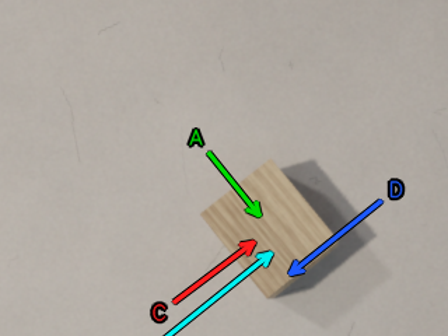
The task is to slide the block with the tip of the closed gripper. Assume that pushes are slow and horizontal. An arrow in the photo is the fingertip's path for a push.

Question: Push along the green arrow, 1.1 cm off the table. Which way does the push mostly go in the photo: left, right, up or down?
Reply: down

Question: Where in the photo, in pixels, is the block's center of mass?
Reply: (271, 230)

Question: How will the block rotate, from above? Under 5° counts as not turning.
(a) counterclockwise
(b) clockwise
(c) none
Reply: c
